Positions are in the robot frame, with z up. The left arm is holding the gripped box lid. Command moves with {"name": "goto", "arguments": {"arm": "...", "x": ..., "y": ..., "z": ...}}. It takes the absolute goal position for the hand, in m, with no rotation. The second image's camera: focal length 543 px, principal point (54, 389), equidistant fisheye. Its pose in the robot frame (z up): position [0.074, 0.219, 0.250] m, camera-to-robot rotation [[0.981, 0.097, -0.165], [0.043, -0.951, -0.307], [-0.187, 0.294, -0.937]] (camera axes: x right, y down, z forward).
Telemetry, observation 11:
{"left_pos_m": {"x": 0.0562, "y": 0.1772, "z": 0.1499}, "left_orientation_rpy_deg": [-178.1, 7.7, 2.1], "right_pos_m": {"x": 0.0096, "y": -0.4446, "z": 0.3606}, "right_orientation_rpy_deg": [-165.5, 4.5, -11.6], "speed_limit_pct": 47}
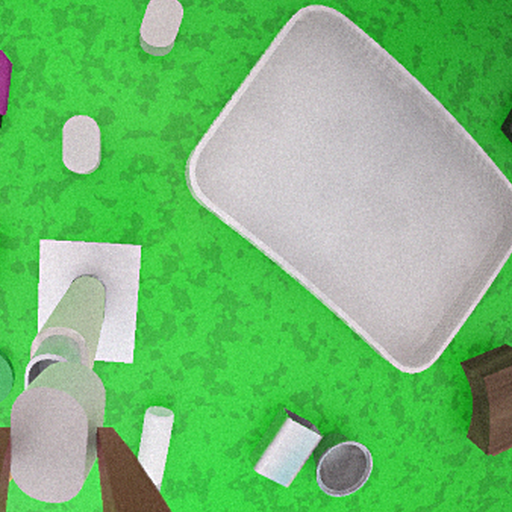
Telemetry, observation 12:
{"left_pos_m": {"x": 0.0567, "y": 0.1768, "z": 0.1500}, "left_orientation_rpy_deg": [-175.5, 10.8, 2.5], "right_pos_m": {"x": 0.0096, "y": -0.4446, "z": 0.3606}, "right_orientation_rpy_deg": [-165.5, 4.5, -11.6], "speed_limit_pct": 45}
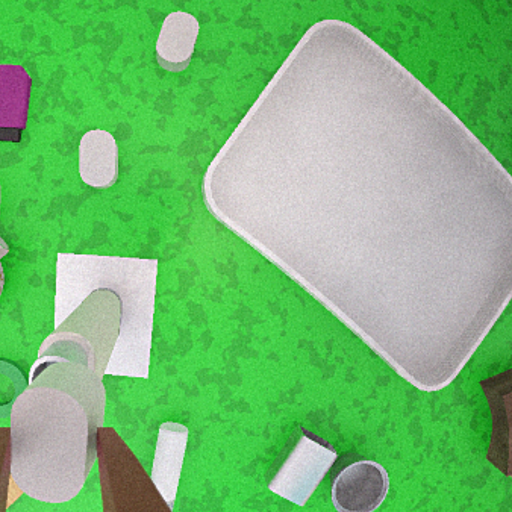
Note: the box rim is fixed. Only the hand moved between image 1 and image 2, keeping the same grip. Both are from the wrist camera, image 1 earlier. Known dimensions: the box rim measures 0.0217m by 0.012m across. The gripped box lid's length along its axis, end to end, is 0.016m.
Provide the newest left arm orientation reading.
[-175.5, 10.8, 2.5]

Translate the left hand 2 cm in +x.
{"name": "goto", "arguments": {"arm": "left", "x": 0.0767, "y": 0.1768, "z": 0.1500}}
